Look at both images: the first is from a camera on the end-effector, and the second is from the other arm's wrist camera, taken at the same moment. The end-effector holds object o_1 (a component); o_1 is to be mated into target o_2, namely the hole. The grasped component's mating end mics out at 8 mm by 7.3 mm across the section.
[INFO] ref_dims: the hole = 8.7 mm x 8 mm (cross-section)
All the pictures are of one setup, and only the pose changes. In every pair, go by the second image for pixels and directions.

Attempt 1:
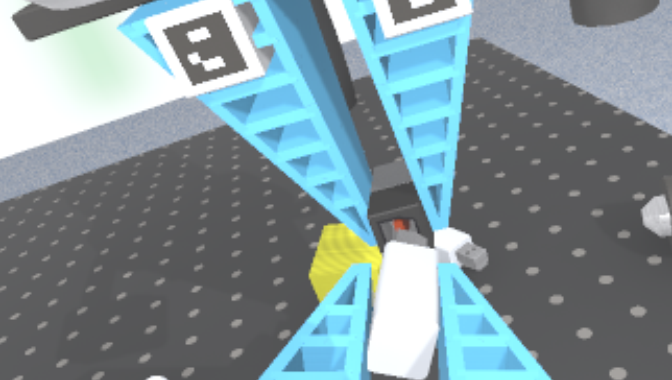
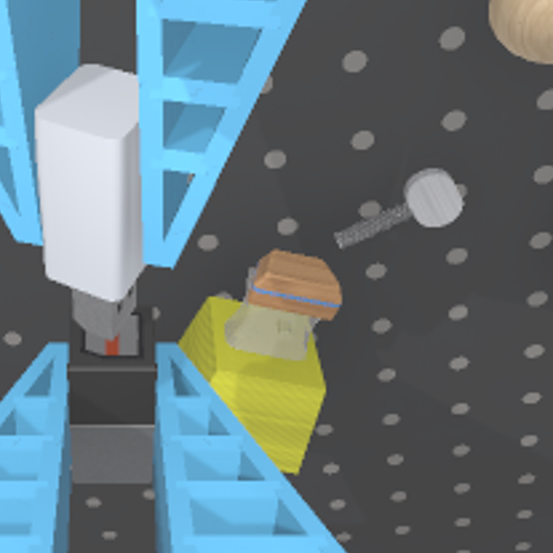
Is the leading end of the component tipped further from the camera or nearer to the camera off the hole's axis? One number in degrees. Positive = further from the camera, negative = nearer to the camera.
4
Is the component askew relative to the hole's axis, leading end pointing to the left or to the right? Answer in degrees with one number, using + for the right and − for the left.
0
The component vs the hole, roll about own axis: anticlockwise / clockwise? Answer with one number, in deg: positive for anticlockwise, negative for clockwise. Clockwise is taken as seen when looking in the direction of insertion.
-27
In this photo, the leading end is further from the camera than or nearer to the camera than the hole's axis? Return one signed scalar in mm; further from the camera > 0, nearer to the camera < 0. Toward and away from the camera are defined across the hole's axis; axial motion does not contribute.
2.7
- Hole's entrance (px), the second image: [112, 335]
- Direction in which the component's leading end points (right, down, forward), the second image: [0.00, 0.73, 0.68]

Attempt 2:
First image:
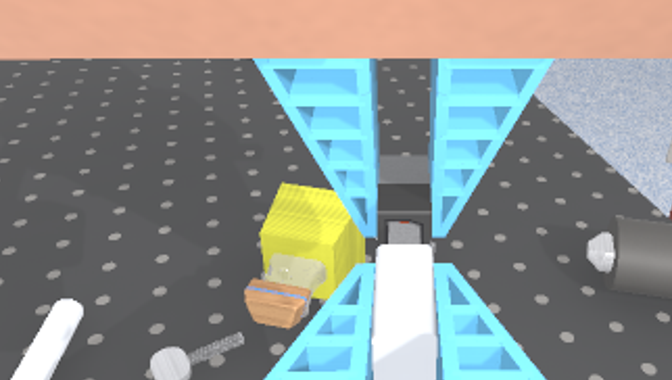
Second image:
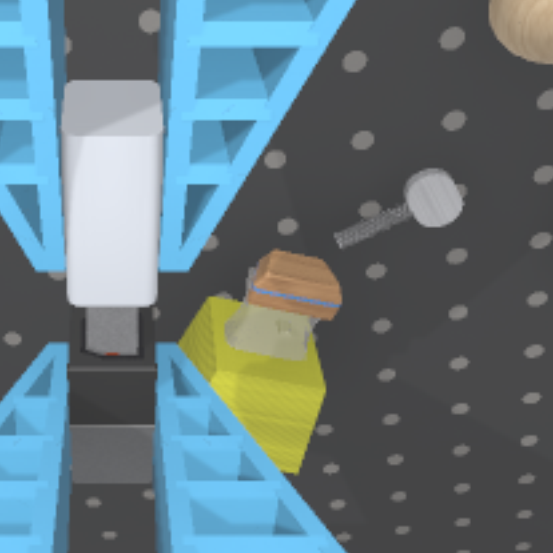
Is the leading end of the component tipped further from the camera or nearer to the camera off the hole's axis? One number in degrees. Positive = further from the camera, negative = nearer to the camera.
0
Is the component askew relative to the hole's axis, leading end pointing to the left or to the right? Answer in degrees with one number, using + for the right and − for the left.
0
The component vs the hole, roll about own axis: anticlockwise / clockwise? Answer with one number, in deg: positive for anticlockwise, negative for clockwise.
0
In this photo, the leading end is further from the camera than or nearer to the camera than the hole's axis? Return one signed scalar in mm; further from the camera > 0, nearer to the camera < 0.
0.0
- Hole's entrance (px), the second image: [112, 335]
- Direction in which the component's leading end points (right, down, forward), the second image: [0.00, 0.78, 0.62]

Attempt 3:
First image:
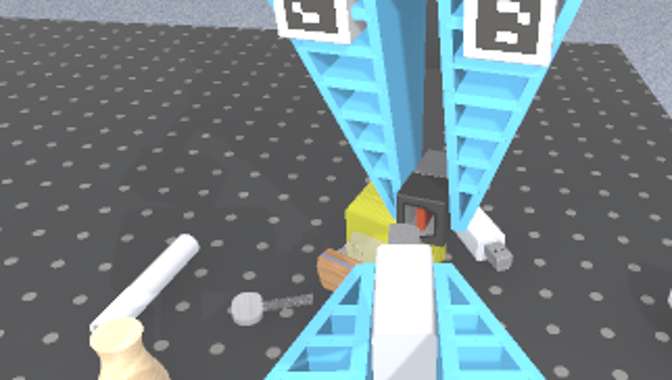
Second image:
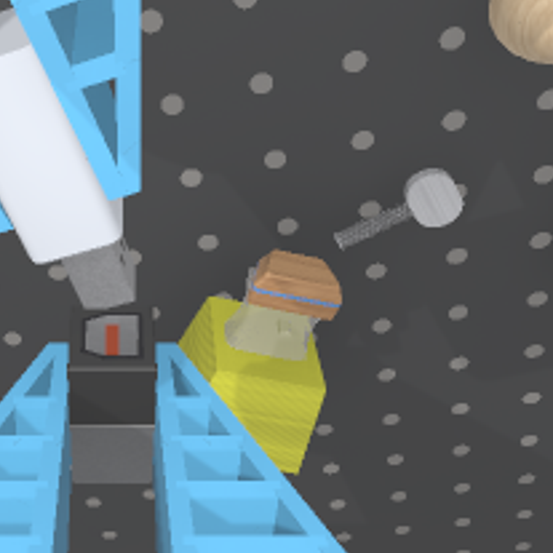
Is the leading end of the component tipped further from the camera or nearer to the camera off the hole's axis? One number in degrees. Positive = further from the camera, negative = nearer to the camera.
-2
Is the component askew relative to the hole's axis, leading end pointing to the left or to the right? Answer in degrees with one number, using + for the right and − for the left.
20
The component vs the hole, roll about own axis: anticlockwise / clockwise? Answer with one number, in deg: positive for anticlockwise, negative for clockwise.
0
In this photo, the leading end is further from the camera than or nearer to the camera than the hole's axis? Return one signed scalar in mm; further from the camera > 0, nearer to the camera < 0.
-3.5
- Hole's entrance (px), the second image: [112, 335]
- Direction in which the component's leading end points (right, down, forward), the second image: [0.34, 0.76, 0.56]

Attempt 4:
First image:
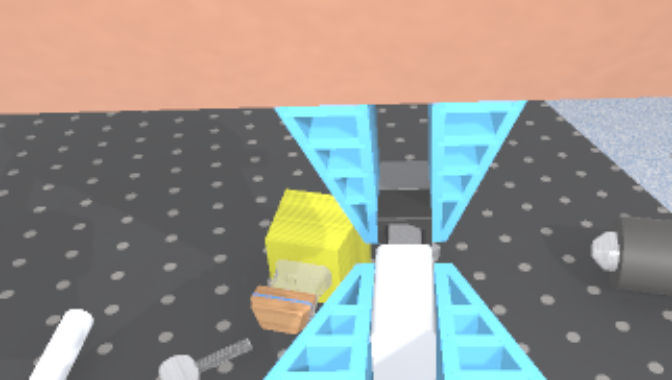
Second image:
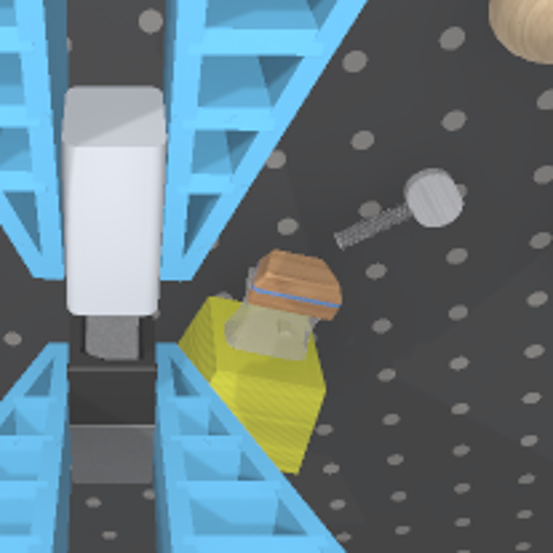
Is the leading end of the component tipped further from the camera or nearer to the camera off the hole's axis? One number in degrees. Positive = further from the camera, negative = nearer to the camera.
1
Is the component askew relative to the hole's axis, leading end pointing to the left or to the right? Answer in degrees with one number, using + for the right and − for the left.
0
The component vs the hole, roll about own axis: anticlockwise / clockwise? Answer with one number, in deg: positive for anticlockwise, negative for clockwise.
0
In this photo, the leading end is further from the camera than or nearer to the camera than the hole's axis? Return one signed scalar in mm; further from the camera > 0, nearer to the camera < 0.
-1.4
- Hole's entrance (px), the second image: [112, 335]
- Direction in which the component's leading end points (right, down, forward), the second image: [-0.01, 0.77, 0.64]

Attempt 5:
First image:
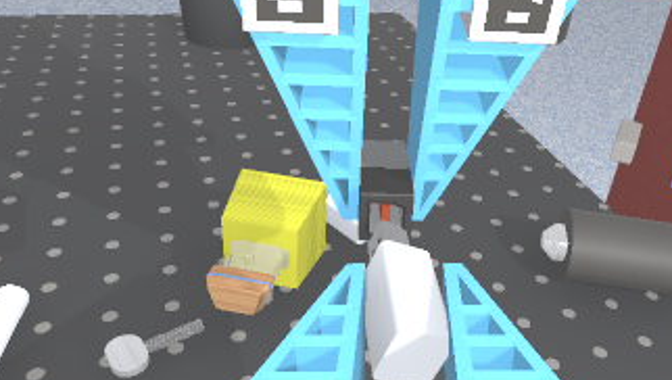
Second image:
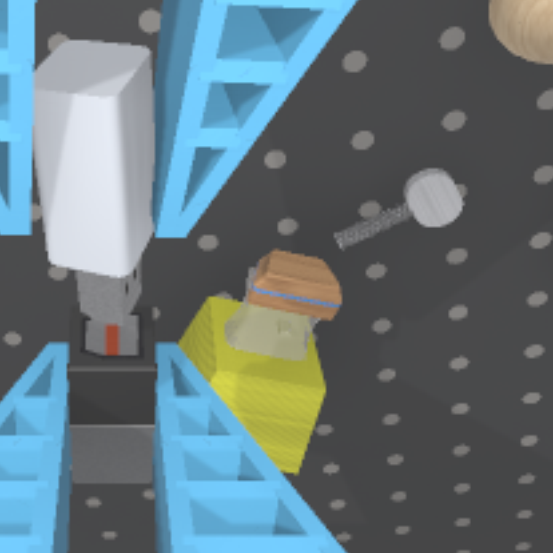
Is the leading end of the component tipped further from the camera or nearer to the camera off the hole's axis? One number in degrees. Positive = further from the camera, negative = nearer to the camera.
0
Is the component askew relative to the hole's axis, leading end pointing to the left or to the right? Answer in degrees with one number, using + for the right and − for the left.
4
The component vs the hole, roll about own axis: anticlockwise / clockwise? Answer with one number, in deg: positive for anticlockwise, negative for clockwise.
-21
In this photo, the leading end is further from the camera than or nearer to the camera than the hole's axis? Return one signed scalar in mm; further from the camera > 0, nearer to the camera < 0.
2.1
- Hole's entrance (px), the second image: [112, 335]
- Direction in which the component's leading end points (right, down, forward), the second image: [0.06, 0.79, 0.61]

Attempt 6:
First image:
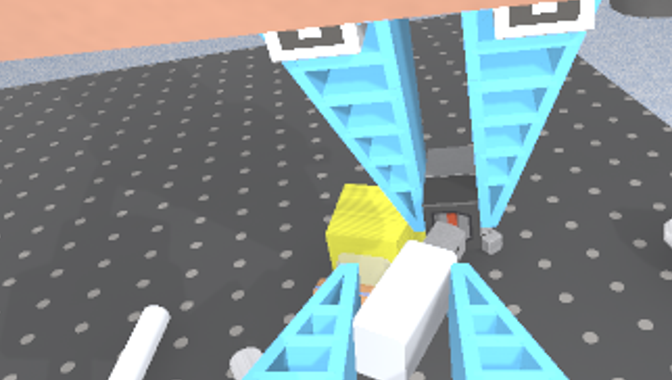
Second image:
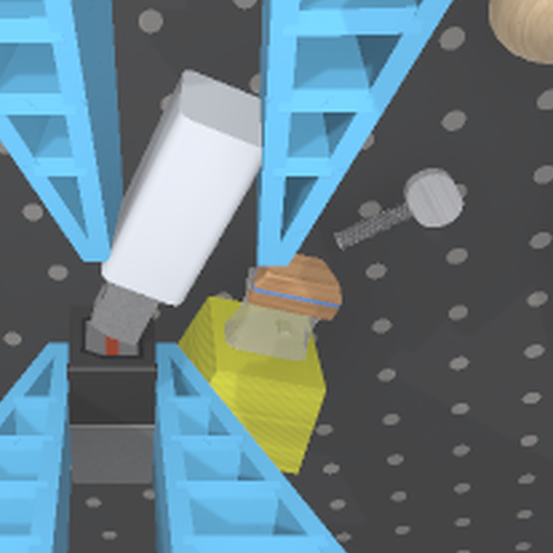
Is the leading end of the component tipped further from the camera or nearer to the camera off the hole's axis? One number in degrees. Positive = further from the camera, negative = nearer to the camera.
0
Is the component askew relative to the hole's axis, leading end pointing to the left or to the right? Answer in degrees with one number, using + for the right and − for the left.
-20
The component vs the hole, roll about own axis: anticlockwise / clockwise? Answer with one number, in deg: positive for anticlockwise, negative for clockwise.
-7
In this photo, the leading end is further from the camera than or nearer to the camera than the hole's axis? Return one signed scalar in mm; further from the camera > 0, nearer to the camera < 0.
1.5
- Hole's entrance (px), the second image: [112, 335]
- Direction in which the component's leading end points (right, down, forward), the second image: [-0.35, 0.74, 0.58]
